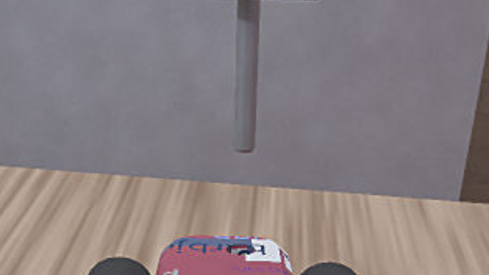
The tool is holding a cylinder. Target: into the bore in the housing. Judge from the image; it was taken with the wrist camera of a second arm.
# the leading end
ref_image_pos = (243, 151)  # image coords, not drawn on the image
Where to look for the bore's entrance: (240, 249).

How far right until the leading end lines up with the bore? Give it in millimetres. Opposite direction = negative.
-0.1
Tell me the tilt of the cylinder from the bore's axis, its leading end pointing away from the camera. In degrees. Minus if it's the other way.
0.0
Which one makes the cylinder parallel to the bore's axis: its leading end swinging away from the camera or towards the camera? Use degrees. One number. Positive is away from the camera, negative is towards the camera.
0.0
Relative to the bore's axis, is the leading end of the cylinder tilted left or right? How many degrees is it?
Left, 0.3 degrees
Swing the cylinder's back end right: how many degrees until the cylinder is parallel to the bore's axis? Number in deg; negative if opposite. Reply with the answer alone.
-0.3
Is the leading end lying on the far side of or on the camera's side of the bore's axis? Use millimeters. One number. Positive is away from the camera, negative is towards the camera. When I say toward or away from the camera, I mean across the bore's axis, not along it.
1.1
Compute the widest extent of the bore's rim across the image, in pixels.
30 px
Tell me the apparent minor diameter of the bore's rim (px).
11 px
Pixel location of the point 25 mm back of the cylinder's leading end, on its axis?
(248, 13)
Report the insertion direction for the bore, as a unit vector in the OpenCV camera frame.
[-0.02, 0.98, 0.19]
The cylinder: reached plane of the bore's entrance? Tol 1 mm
No
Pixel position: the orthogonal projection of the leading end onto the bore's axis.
(243, 152)
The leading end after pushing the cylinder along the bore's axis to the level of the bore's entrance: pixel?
(241, 247)
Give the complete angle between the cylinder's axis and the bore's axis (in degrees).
0.3 degrees
